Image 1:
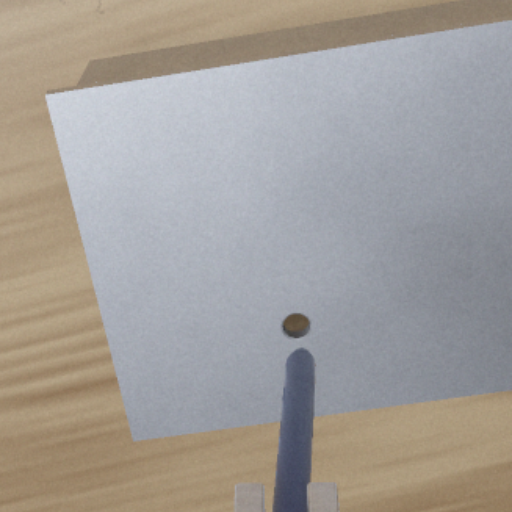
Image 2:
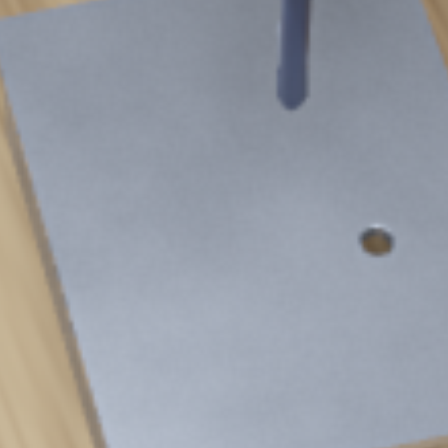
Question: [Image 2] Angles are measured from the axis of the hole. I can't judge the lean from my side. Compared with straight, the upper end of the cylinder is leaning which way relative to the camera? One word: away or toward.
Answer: toward

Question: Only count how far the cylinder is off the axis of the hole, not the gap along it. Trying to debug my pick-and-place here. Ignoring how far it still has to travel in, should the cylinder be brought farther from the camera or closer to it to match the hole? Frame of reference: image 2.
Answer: Farther

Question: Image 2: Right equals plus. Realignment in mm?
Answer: 15.5 mm
